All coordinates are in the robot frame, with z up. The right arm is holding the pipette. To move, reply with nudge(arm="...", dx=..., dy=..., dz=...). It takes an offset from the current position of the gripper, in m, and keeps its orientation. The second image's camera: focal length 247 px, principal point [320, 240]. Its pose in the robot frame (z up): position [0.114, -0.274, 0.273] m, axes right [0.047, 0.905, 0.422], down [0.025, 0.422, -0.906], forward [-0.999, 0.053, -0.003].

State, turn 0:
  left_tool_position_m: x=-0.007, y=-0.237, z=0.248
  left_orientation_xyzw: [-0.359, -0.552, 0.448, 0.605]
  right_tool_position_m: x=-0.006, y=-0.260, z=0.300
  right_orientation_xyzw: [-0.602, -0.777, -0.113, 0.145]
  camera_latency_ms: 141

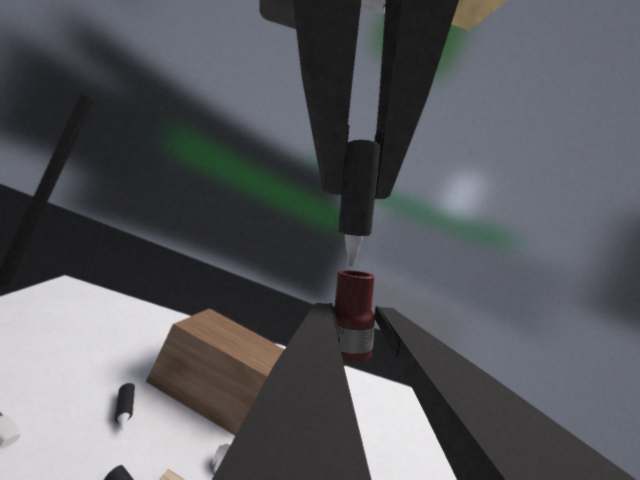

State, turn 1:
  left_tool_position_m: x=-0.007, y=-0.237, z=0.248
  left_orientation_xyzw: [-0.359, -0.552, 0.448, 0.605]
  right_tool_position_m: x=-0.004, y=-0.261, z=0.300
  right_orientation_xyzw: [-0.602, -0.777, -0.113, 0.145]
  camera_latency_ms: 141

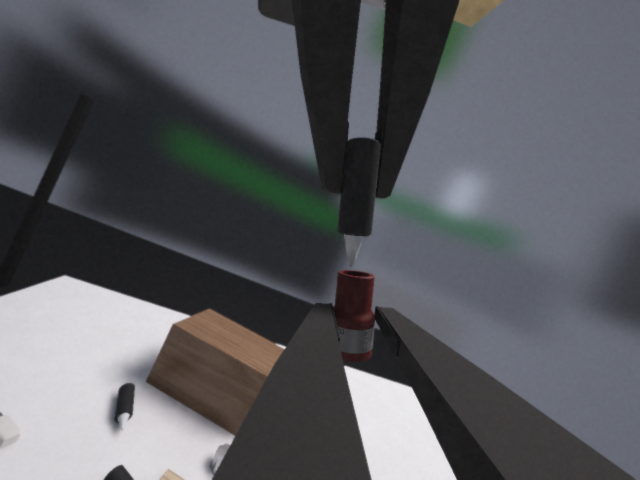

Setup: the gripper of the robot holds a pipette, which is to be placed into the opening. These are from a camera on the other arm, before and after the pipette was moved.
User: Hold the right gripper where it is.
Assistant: nudge(arm="right", dx=0.000, dy=0.000, dz=0.000)
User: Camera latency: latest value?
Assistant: 141 ms
